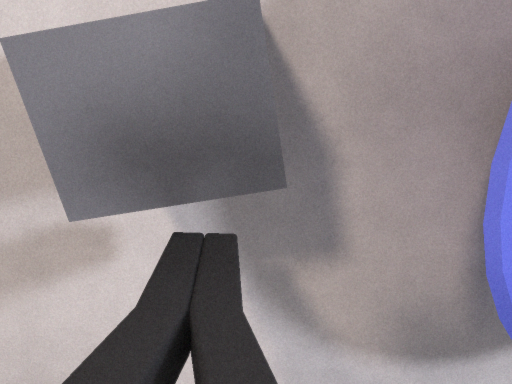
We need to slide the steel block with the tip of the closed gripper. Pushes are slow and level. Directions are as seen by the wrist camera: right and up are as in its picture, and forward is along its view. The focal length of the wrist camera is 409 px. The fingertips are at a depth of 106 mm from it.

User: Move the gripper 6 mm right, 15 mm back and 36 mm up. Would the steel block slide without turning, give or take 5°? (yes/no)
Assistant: no

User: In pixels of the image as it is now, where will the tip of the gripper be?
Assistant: (223, 102)

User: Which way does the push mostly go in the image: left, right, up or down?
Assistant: up
